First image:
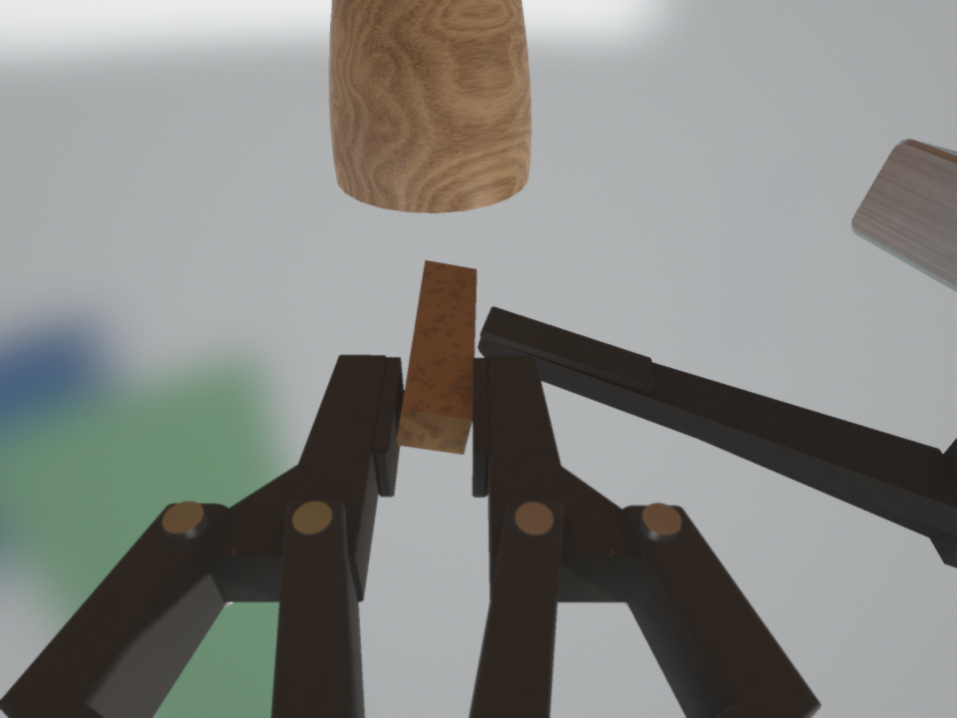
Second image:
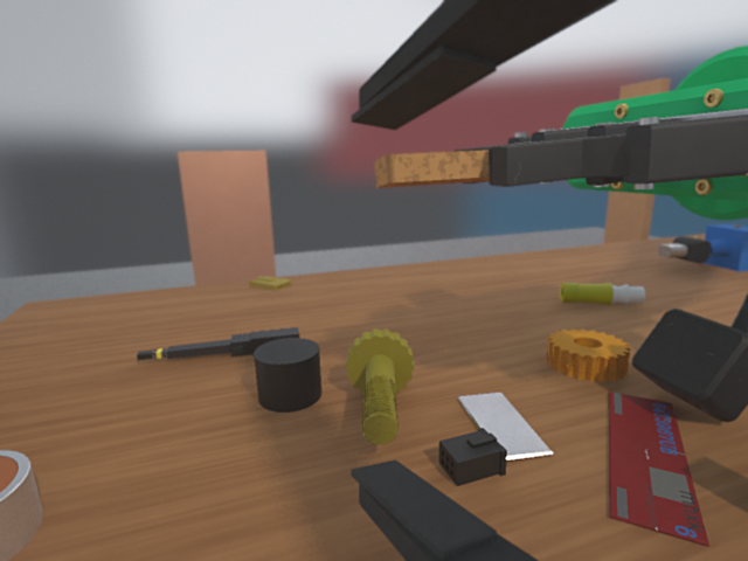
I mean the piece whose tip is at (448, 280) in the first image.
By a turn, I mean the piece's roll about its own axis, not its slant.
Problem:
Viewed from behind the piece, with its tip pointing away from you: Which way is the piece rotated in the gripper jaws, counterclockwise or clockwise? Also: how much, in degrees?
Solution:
10° clockwise
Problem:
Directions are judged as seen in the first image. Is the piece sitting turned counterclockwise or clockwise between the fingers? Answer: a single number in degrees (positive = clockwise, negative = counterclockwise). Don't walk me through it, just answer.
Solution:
10
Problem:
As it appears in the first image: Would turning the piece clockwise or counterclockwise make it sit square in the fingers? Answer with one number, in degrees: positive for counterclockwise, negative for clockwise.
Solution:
10
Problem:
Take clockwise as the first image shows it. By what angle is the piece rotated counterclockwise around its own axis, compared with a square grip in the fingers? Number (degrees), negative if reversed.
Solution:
-10
